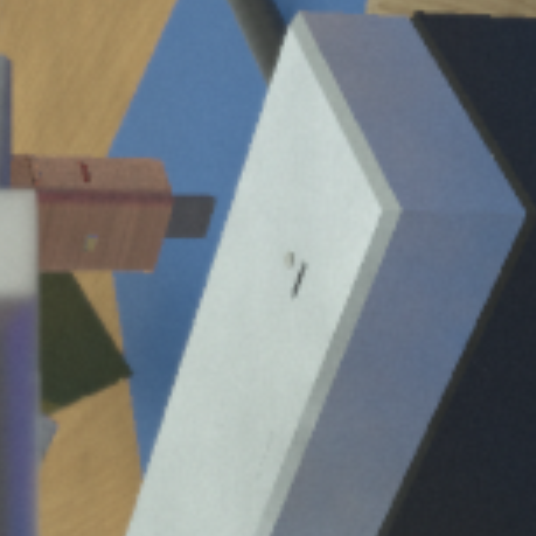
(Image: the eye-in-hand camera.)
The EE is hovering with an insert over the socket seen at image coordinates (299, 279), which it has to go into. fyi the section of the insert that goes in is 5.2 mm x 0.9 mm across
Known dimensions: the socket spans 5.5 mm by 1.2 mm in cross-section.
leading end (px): (209,217)
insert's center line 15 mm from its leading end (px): (64,213)
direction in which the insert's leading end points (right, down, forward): [0.98, 0.03, 0.19]
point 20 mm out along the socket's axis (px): (130,277)
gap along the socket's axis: 18 mm
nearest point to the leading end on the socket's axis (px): (146,277)
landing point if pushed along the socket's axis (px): (379,221)
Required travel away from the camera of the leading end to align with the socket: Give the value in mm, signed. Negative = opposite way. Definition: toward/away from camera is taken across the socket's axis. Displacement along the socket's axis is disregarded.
21
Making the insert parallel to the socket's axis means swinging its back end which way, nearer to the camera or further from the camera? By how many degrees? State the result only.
0°
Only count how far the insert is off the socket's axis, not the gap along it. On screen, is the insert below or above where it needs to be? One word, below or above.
above
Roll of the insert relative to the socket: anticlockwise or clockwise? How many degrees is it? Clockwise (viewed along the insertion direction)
Hard to tell from this view: probably between 16° clockwise and 16° anticlockwise. A closer look or another angle would help.
